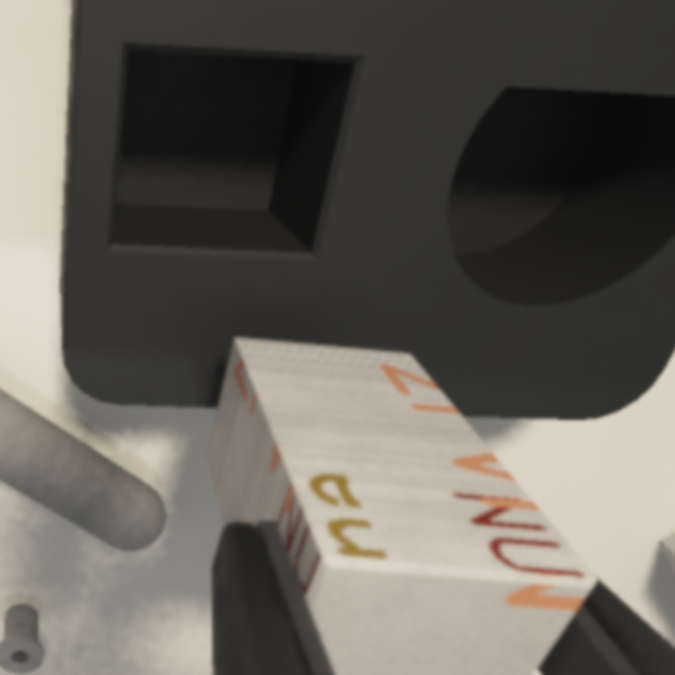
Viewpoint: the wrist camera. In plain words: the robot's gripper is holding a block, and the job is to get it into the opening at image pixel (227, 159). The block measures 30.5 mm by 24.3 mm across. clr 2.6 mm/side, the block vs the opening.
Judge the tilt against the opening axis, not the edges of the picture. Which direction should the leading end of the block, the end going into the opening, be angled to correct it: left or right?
left
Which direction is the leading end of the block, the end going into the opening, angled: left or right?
right
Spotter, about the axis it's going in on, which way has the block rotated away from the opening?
Clockwise
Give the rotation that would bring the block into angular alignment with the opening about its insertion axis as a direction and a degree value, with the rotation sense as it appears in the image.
anticlockwise 2.3 deg
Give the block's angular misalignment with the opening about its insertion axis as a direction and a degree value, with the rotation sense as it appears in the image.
clockwise 2.3 deg
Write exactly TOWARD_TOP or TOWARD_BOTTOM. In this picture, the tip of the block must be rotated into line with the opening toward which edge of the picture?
TOWARD_BOTTOM
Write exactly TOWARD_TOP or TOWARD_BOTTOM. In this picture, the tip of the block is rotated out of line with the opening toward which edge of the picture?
TOWARD_TOP
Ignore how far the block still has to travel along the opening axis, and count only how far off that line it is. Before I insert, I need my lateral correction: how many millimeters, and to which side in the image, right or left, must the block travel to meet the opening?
15.8 mm, left
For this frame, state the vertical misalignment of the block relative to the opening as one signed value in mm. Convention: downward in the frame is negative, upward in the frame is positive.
-39.3 mm
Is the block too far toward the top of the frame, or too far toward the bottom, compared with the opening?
Too far toward the bottom
